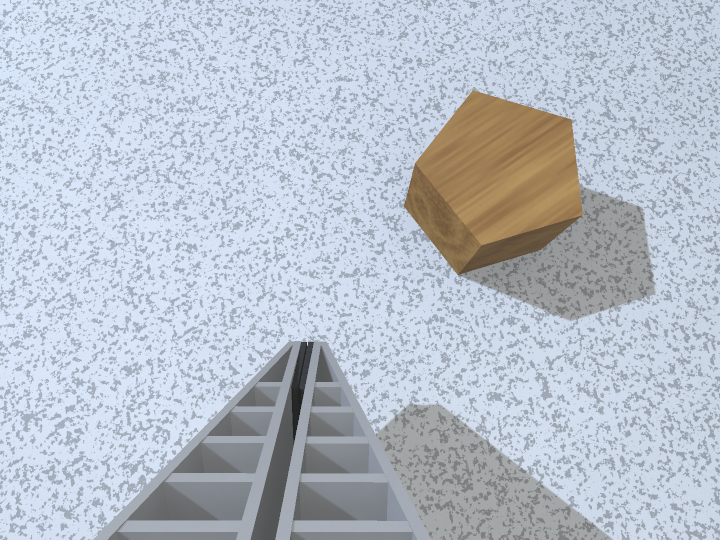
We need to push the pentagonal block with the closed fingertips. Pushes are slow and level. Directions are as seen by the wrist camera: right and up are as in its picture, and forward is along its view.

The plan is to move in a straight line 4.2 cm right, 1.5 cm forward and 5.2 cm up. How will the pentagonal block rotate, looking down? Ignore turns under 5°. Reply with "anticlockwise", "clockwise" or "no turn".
clockwise

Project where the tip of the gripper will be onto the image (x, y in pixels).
(481, 154)

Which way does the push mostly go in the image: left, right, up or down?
up

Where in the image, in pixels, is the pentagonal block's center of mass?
(489, 188)

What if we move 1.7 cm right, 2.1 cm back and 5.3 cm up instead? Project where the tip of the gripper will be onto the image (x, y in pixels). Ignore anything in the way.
(389, 103)
